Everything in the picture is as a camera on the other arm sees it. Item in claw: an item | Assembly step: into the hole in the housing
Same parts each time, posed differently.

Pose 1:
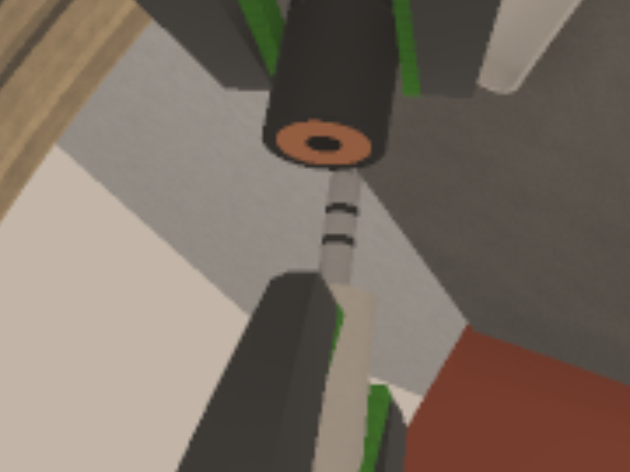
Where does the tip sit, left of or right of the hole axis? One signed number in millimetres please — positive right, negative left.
3
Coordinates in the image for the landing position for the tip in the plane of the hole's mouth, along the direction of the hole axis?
(346, 172)

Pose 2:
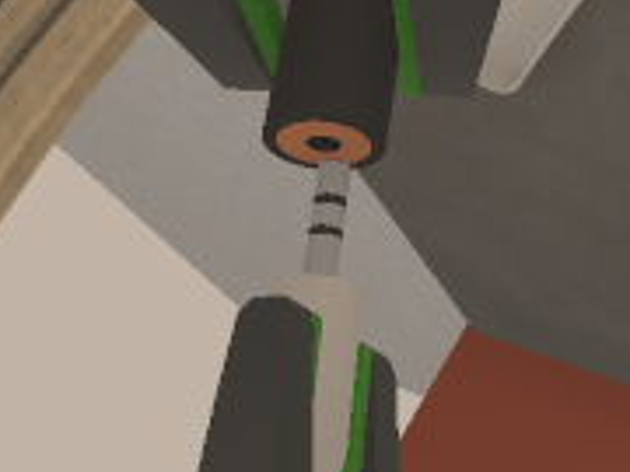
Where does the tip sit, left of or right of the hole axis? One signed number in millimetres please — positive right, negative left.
2
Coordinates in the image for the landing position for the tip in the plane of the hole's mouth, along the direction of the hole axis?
(336, 159)

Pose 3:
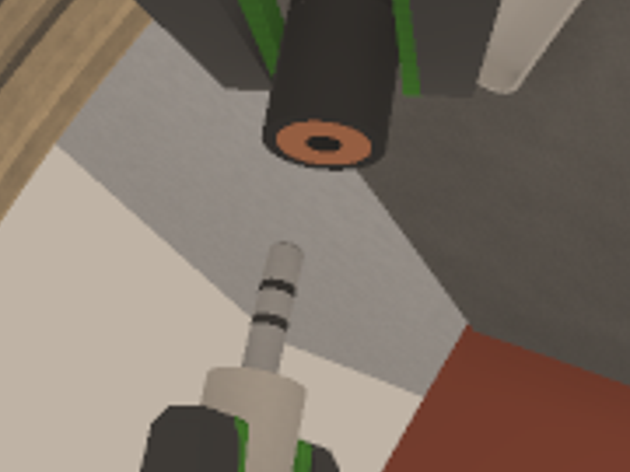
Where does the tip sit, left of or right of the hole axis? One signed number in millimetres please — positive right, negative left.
-2
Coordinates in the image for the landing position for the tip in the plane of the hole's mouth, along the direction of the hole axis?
(305, 137)

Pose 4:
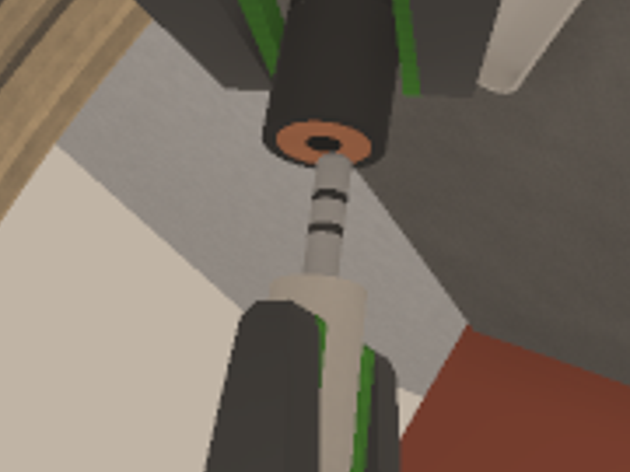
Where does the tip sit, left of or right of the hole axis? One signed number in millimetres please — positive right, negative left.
1
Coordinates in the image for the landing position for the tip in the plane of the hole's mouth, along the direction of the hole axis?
(337, 142)

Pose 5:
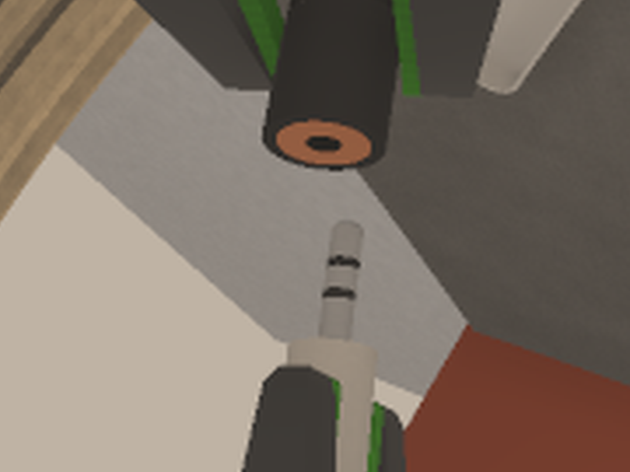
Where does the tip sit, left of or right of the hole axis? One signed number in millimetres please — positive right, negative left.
4
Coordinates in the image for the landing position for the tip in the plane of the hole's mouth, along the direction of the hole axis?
(354, 177)

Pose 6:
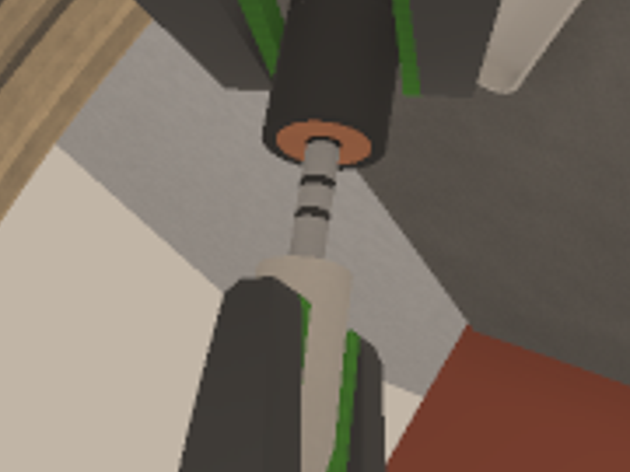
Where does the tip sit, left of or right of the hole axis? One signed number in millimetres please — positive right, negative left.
0
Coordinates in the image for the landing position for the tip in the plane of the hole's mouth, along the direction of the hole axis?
(323, 143)

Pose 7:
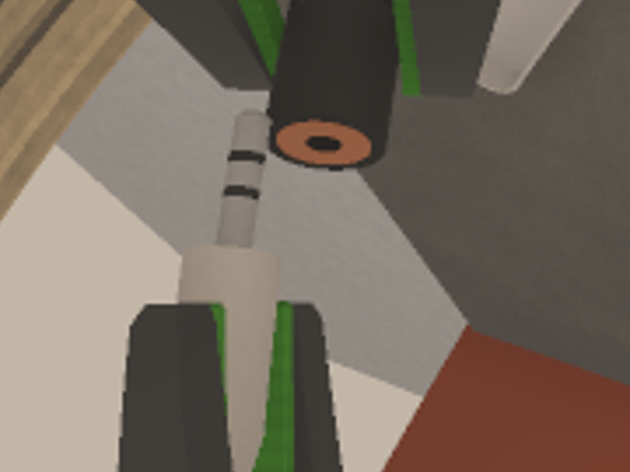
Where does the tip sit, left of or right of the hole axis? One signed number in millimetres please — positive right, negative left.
-7
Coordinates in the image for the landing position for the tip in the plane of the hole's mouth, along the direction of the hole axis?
(254, 111)

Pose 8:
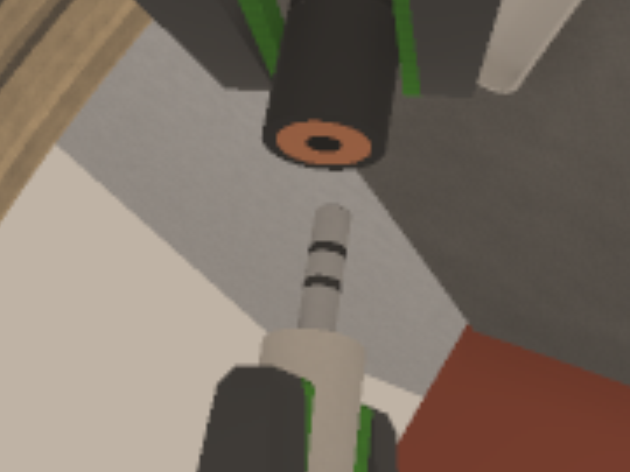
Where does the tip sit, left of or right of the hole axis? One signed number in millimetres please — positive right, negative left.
2
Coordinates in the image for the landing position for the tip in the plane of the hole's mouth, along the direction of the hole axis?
(346, 129)
